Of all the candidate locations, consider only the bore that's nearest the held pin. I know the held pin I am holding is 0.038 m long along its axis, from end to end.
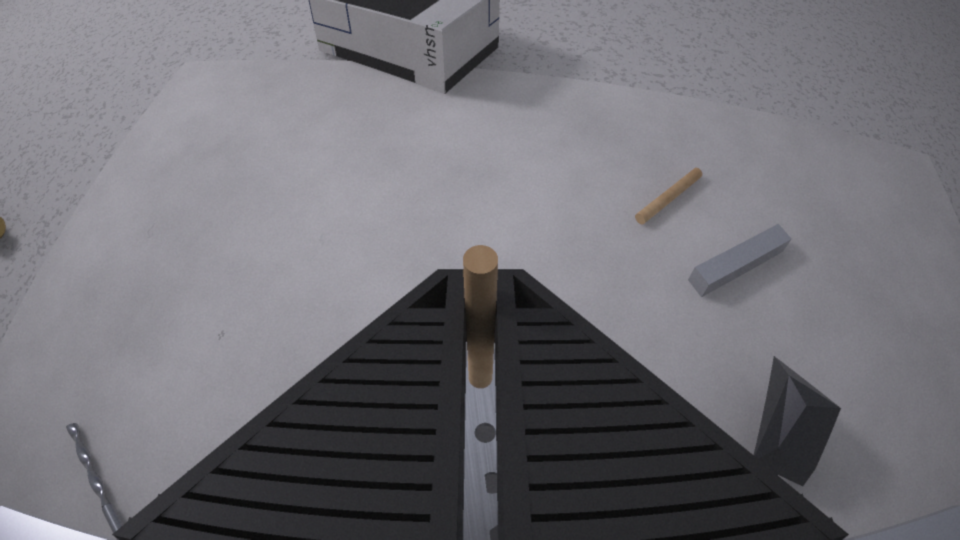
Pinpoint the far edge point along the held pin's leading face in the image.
[480, 366]

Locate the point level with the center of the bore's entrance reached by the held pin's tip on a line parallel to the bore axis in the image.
[480, 432]

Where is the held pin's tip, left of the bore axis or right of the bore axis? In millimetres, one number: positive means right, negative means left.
-1

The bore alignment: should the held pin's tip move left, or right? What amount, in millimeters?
1 mm right

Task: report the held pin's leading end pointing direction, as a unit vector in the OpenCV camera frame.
[0.00, 0.57, 0.82]

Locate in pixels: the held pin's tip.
[480, 377]

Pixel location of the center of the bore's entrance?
[485, 432]

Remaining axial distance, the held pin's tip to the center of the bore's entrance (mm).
35 mm

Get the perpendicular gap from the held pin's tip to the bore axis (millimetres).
1
